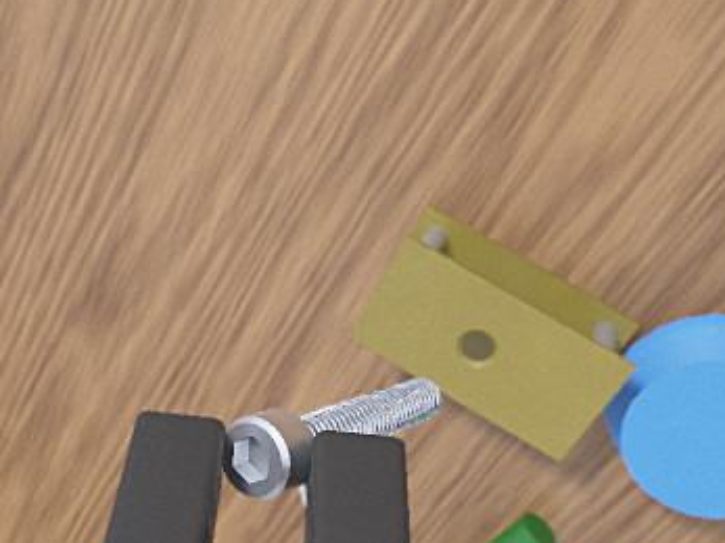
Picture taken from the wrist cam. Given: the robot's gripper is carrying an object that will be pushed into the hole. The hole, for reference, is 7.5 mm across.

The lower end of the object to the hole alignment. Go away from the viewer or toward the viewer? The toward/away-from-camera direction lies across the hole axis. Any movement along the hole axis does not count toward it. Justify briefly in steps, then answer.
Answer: Tip at (423, 398), hole at (477, 348)
Gap along the axis ≈ 89.2 mm
Pushed straight in, it lands at (508, 211)
Its miss has a component of 140.0 px toward the viewer
Scale that way ≈ 4.28 px/mm
Offset = 140.0 / 4.28 = 32.7 mm
Answer: away
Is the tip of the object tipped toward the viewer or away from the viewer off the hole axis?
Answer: away
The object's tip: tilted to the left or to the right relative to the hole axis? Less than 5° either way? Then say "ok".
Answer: right
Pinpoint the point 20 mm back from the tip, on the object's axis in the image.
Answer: (348, 425)
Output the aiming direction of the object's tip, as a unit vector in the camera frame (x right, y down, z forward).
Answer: [0.62, -0.14, 0.77]
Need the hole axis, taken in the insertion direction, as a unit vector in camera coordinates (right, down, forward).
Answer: [0.37, -0.42, 0.82]
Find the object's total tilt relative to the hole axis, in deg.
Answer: 22°
